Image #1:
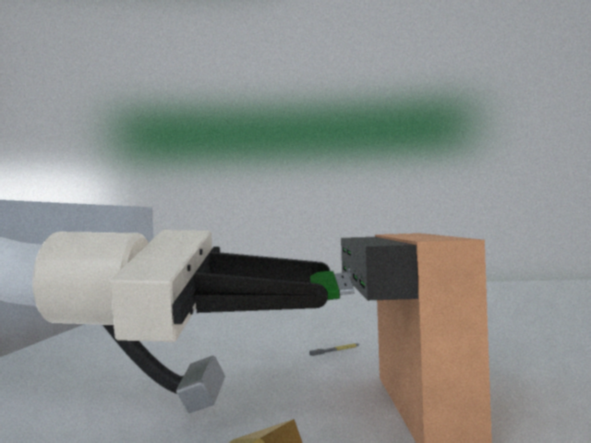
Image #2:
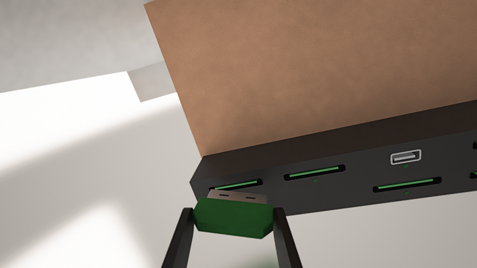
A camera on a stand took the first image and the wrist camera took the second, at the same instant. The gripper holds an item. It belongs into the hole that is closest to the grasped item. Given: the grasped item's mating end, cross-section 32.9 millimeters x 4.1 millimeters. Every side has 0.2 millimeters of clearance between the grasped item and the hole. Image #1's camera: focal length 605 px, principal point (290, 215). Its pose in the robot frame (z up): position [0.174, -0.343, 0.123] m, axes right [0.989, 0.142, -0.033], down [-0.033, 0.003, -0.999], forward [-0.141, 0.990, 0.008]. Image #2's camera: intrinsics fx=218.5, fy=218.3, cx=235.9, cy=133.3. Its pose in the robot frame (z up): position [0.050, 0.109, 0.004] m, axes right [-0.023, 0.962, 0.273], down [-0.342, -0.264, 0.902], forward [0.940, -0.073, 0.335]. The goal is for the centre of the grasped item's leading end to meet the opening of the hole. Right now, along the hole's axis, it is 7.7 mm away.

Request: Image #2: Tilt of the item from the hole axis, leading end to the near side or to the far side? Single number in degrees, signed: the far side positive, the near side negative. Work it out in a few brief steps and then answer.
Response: If it were straight, the item would be seen about 38° from end-on
It's seen about 35° from end-on
Its tail end leans 38 - 35 = 3° to the near side, so its leading end points to the far side
Answer: +3
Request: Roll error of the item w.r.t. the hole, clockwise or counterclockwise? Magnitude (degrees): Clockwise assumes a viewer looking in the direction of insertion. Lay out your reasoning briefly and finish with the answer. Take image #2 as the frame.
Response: Across its leading end, its midline runs from (210, 191) to (267, 197)
Matched to the hole, that would run from (211, 198) to (267, 190)
So it's rolled about 16° clockwise
Answer: 16° clockwise
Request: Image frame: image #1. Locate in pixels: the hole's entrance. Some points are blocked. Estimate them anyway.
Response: (362, 283)
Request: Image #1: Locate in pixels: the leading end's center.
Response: (350, 282)
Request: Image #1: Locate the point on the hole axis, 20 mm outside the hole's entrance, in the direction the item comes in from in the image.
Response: (334, 284)
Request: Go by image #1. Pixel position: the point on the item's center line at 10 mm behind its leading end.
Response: (337, 284)
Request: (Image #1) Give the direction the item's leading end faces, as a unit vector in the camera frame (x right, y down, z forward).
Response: [0.99, -0.11, 0.02]
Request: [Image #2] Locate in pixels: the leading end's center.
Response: (238, 194)
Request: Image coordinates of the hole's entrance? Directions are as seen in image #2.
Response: (235, 186)
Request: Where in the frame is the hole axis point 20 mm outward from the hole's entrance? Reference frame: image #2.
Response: (230, 209)
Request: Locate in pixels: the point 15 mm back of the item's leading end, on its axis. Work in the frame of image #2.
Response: (234, 211)
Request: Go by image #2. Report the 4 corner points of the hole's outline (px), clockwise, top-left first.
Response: (208, 187), (261, 178), (263, 184), (210, 193)
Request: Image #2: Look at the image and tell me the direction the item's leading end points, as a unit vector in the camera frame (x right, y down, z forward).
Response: [0.15, -0.31, 0.94]
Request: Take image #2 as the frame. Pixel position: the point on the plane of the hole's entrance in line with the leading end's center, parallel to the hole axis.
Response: (239, 186)
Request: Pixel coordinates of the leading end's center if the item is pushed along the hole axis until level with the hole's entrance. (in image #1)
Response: (361, 282)
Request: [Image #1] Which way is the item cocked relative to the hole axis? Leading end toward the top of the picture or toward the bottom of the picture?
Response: Up
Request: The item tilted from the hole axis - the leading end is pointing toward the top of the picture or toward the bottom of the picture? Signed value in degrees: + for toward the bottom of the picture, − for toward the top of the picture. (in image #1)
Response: -5
